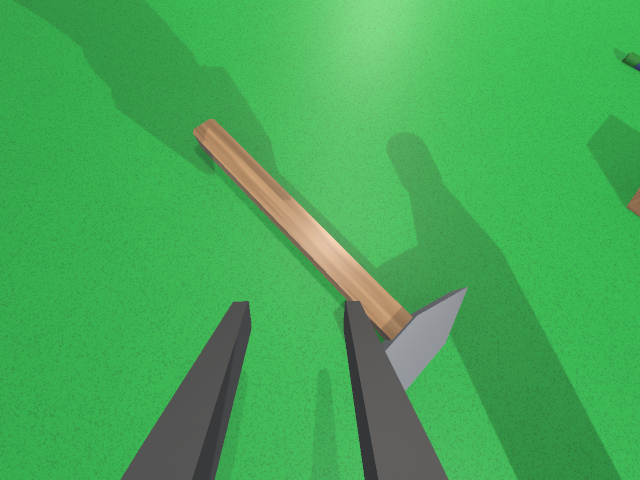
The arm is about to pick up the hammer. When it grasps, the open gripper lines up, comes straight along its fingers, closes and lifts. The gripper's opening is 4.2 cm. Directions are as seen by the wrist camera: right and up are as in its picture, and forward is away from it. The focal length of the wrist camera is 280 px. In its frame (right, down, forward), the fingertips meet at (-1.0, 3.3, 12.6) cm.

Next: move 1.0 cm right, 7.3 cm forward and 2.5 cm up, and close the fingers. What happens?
A finger hits the hammer on the way in.

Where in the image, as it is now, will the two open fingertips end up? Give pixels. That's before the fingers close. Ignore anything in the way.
(290, 250) and (349, 250)

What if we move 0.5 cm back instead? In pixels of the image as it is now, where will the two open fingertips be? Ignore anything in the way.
(247, 316) and (345, 315)

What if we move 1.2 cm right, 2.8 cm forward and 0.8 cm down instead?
(285, 314) and (361, 313)

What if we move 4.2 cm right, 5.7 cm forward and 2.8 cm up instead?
(337, 247) and (401, 247)

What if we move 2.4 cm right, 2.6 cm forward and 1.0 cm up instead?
(305, 282) and (383, 282)
